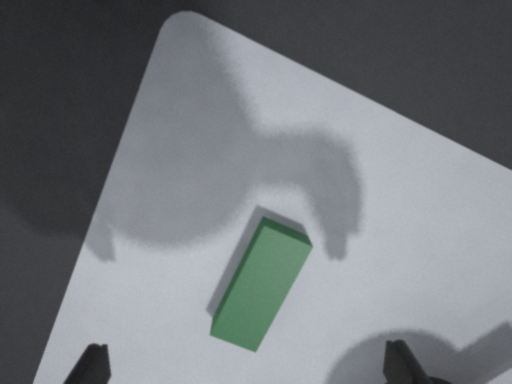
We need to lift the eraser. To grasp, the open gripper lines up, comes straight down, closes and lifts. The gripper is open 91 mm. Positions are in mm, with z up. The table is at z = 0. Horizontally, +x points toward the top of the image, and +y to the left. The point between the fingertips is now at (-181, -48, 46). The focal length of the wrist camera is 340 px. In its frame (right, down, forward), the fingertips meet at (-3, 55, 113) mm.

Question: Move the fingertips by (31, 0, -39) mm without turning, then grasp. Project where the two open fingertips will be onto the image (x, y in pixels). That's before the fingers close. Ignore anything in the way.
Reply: (138, 227) and (354, 226)

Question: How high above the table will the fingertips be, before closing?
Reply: 7 mm

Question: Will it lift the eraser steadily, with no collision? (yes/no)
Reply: no
